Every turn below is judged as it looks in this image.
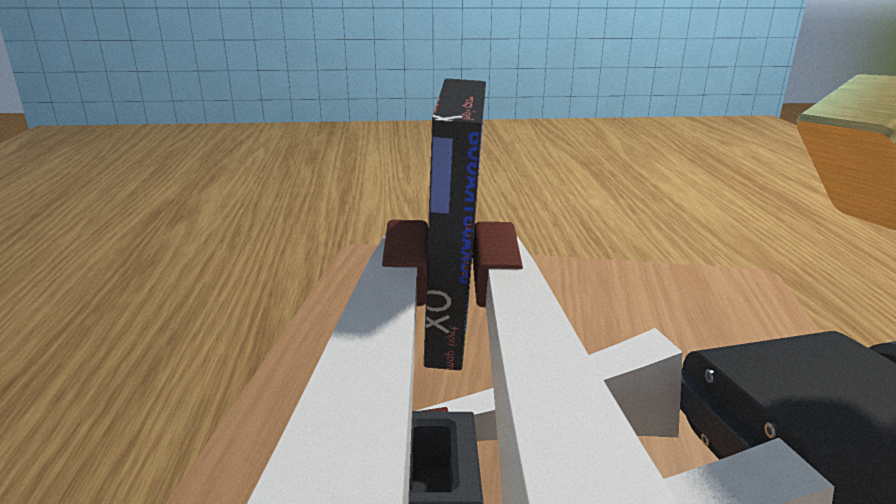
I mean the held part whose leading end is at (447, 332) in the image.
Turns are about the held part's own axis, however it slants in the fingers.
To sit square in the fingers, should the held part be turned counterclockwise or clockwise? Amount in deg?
counterclockwise, 5.6°
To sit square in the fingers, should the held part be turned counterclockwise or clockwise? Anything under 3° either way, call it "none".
counterclockwise
